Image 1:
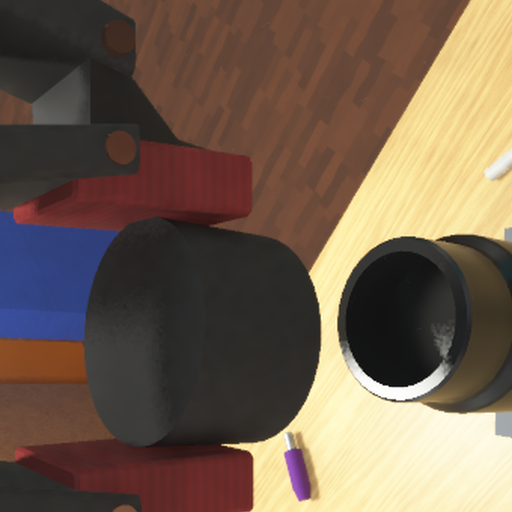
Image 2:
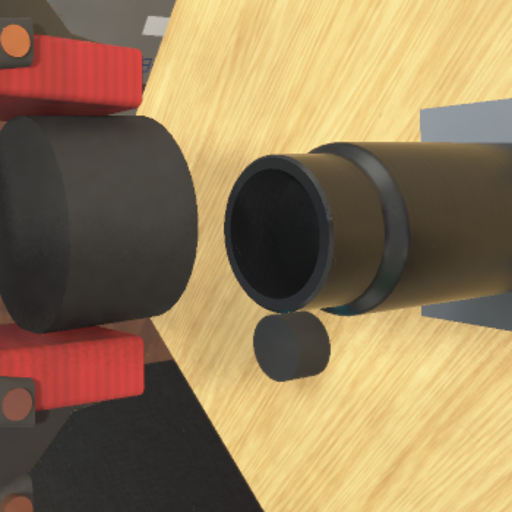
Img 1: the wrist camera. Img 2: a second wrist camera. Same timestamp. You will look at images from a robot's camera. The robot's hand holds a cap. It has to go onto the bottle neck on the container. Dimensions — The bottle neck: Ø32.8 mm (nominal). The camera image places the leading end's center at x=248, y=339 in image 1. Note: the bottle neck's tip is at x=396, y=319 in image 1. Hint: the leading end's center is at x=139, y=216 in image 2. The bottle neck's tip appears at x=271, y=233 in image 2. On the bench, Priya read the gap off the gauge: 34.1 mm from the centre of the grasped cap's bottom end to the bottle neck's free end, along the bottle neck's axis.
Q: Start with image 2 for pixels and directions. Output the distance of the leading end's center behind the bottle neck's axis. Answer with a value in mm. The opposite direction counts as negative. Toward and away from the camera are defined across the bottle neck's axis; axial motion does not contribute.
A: -4

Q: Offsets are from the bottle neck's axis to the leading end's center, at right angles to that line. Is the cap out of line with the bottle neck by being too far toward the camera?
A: Yes
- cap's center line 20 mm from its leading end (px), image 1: x=151, y=332
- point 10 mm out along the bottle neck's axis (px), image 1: x=361, y=316
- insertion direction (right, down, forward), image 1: [0.81, 0.04, 0.58]
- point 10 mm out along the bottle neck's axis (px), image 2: x=232, y=236
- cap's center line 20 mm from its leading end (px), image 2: x=37, y=224
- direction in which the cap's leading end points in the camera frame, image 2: [0.89, -0.07, 0.46]
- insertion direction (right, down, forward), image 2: [0.89, -0.05, 0.46]
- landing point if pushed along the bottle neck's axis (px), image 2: x=285, y=209
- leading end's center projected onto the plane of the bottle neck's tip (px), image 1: x=378, y=344

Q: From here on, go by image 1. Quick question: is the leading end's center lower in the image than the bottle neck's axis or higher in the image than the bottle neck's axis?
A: lower

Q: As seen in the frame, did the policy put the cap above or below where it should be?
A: Below
